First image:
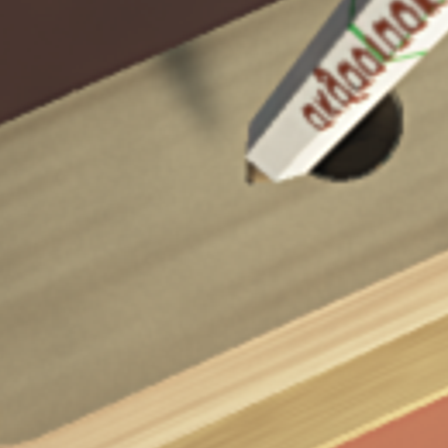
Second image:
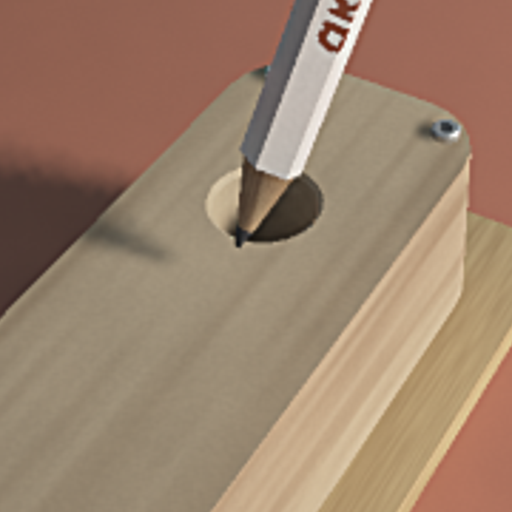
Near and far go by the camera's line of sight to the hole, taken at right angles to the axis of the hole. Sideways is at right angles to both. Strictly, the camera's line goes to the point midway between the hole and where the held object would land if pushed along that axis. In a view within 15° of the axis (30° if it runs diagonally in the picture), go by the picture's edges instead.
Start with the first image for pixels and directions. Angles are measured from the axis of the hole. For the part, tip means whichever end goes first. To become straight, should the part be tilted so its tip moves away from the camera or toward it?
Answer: It should be tilted so its tip moves toward the camera.
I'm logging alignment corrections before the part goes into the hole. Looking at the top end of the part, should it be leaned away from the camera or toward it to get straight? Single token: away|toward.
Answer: away
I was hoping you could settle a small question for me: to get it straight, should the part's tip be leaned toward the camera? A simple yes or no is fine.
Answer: Yes
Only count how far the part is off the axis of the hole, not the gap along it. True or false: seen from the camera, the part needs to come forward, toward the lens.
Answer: False
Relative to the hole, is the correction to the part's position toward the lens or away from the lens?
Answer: Away from the lens
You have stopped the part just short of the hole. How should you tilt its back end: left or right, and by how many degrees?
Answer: Left, 25°
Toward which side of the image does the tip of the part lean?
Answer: Left
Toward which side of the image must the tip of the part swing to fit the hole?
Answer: Right
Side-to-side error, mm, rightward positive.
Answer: -14 mm
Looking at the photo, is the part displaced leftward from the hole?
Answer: Yes
